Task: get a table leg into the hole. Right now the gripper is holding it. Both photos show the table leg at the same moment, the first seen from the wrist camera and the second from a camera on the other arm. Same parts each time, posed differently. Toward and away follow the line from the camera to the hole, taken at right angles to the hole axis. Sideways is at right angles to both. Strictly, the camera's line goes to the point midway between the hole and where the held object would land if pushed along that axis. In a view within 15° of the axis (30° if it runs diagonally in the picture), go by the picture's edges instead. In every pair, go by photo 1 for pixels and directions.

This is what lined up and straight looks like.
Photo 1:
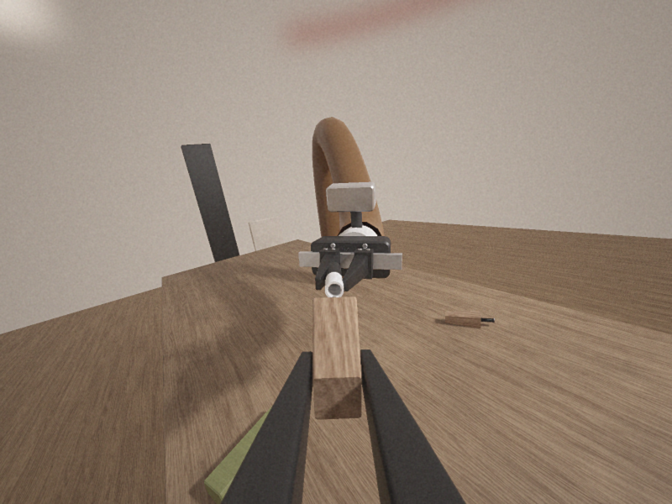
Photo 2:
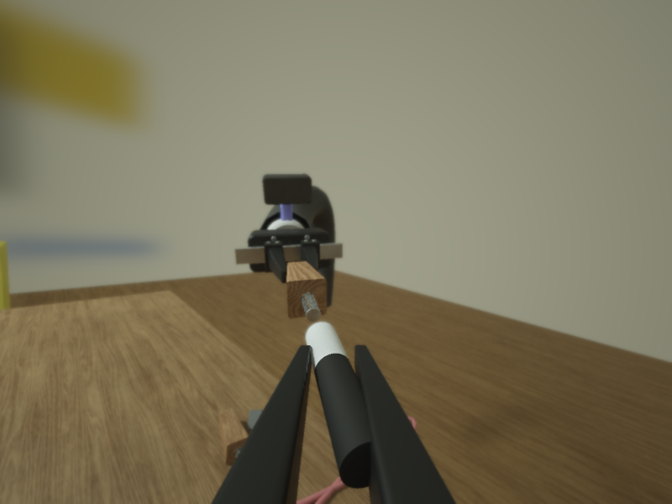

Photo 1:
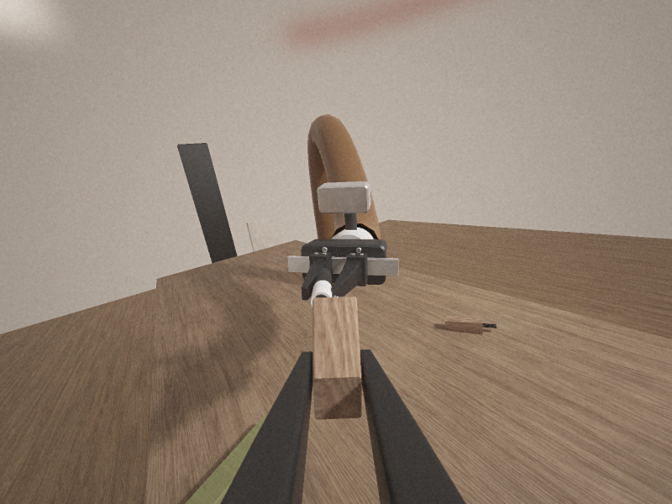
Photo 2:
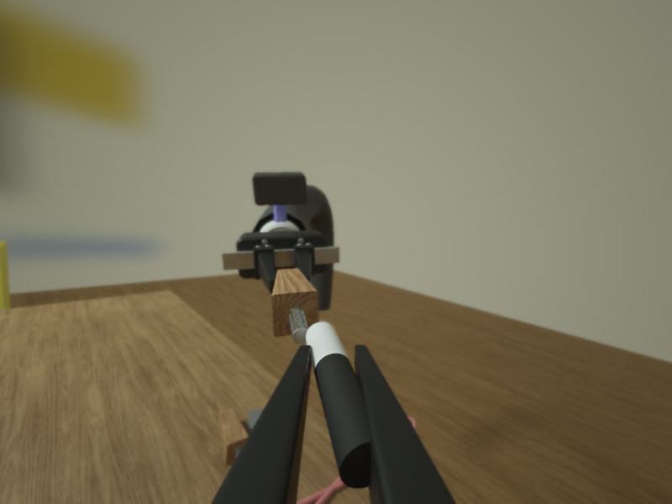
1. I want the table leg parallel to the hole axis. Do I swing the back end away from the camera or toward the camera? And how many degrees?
0°
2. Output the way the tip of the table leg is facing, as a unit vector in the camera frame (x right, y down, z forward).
[-0.02, -0.20, 0.98]

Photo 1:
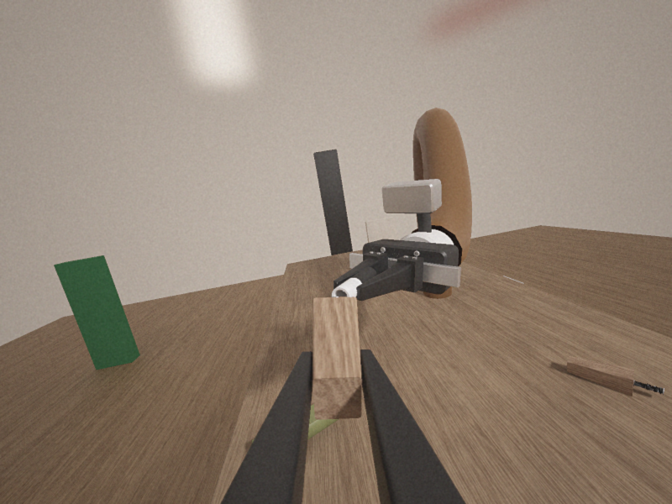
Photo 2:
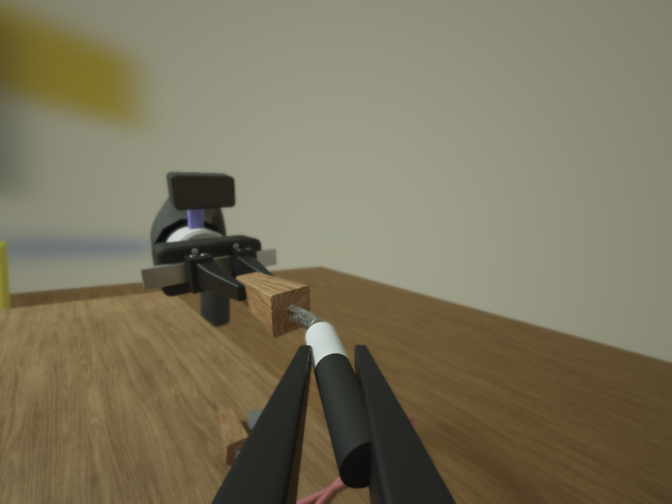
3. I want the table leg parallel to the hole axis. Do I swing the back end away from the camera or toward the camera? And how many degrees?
21° away
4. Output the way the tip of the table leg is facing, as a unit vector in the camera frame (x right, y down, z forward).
[-0.02, -0.20, 0.98]
